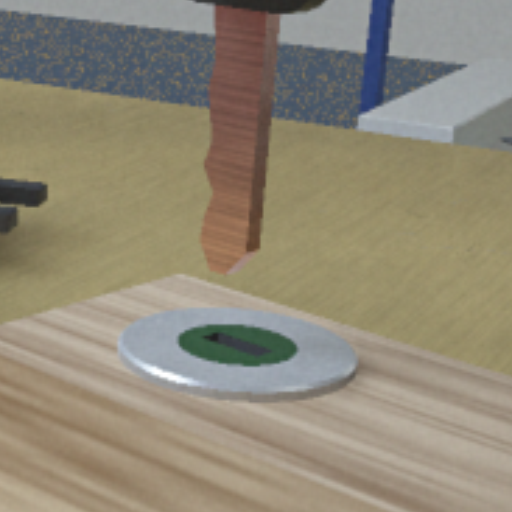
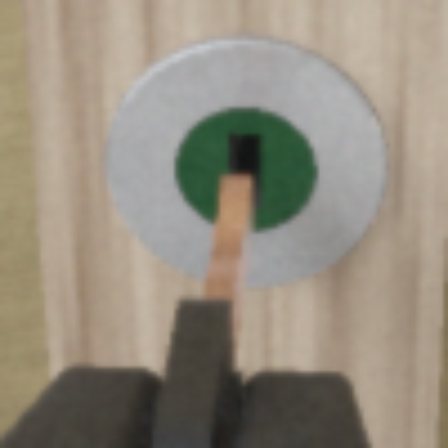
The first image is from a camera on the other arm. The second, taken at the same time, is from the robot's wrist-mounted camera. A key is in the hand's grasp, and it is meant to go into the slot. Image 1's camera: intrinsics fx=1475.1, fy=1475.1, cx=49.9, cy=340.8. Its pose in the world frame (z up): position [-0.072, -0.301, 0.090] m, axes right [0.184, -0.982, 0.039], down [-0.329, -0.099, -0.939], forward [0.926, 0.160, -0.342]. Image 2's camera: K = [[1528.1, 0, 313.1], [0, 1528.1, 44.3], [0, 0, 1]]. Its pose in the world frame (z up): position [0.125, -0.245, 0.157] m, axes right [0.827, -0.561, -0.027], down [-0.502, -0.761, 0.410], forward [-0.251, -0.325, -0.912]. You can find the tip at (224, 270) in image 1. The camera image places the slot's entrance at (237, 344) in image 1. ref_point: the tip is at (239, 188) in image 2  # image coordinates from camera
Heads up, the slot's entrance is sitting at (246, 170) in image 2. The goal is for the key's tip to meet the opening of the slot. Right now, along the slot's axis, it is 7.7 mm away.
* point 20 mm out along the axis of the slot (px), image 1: (253, 163)
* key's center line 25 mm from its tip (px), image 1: (243, 36)
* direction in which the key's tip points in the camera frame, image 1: [-0.04, 0.94, 0.34]
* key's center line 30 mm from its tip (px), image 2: (208, 408)
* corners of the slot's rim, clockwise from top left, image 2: (228, 132), (262, 133), (262, 208), (230, 207)
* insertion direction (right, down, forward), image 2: [0.03, -0.41, 0.91]
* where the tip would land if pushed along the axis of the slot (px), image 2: (246, 145)
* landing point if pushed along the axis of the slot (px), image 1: (218, 338)
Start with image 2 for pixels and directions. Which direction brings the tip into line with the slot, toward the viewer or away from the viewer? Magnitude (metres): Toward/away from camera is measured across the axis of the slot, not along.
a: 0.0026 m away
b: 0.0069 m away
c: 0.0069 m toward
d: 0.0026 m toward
a
